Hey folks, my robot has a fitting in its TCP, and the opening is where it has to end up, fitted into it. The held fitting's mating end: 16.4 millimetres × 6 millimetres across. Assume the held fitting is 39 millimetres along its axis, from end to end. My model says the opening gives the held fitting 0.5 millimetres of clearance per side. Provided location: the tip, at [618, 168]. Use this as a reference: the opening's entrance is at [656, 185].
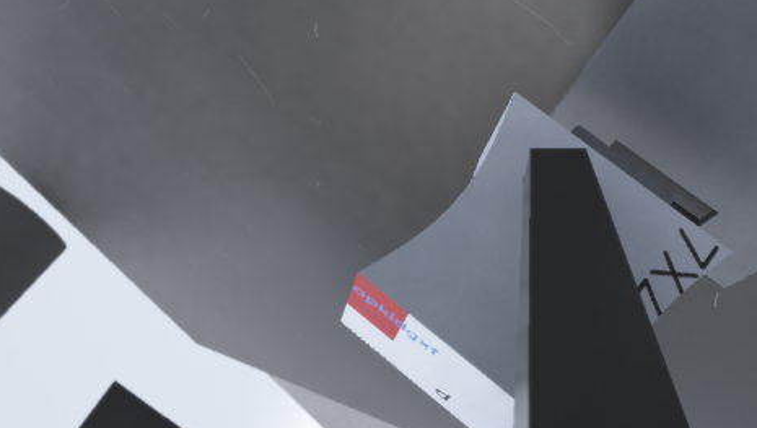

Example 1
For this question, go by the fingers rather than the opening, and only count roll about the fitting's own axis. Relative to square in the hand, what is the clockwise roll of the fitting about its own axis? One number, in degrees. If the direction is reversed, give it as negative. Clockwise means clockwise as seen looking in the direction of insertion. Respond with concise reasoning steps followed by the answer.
Across its tip, its midline runs from [573, 134] to [665, 202]
Square in the fingers, that would run from [570, 140] to [669, 197]
So it's rolled about 11° clockwise
So: 11
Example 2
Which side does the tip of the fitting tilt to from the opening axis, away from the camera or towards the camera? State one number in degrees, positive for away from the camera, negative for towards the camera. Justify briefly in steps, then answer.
Tip at [618, 168]
30 mm back along its center line: [497, 330]
If it were straight, that would be at [504, 339]
The difference has a component of 3.0 px towards the camera
At about 2.68 px/mm, that's 3.0 / 2.68 = 1.1 mm
Its tail end leans asin(1.1 / 30) = 2° that way, so its tip points away from the camera
So: 2
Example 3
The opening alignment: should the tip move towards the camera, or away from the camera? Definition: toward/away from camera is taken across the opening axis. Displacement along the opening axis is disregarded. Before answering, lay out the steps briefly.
Tip at [618, 168], opening at [656, 185]
Gap along the axis ≈ 6.3 mm
Pushed straight in, it lands at [640, 136]
Its miss has a component of 33.4 px towards the camera
Scale that way ≈ 3.75 px/mm
Offset = 33.4 / 3.75 = 8.9 mm
So: away
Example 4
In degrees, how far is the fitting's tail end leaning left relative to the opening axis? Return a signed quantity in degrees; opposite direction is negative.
2
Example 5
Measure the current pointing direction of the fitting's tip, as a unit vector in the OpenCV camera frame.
[0.61, -0.66, 0.45]
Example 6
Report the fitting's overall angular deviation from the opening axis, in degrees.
3°
